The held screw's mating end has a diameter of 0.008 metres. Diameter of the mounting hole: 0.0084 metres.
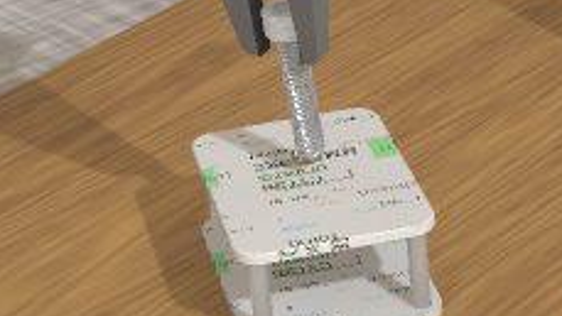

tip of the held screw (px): (311, 149)
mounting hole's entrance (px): (304, 157)
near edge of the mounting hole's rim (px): (304, 164)
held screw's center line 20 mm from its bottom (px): (299, 85)
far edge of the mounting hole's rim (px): (303, 150)
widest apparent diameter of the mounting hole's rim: 31 px
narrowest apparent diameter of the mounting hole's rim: 14 px
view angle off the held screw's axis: 57.8°
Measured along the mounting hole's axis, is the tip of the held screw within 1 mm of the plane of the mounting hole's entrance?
no
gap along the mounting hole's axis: 7.1 mm
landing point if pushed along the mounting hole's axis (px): (313, 174)
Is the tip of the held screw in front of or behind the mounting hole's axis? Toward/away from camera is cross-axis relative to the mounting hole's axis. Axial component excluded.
in front
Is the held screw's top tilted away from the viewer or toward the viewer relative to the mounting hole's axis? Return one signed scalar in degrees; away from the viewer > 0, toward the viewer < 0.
-6.6
